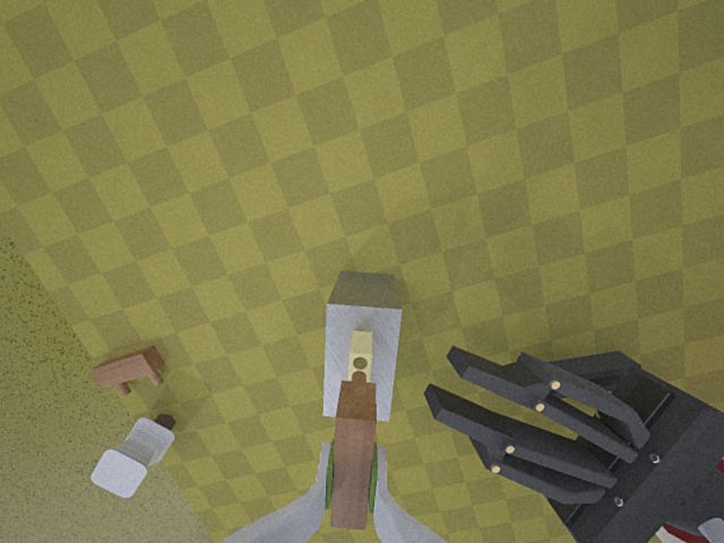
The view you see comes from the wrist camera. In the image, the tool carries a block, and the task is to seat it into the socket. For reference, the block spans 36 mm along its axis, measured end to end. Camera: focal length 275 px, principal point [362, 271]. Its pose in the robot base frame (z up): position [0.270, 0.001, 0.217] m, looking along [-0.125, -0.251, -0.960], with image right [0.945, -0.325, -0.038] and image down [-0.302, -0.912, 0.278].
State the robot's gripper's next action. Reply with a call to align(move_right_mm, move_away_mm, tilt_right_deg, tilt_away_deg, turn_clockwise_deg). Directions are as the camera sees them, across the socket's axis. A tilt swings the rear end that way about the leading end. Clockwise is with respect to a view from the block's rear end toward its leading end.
align(0.0, 0.0, 0, 0, 0)
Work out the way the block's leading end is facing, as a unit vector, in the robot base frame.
[0.00, 0.00, -1.00]
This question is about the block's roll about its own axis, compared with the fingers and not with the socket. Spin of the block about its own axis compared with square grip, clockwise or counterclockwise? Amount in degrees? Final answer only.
0.0°
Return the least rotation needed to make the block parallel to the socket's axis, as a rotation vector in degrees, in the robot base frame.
[0, 0, 0]
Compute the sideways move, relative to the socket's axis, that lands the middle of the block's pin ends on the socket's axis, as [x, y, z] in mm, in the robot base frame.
[0.0, 0.0, 0.0]
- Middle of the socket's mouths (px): [357, 392]
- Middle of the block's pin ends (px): [356, 407]
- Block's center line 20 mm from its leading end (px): [354, 442]
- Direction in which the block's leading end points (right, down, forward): [0.04, -0.28, 0.96]
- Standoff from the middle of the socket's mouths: 10 mm
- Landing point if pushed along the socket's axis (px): [357, 392]
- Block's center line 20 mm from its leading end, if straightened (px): [354, 442]
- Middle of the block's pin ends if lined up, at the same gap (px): [356, 407]
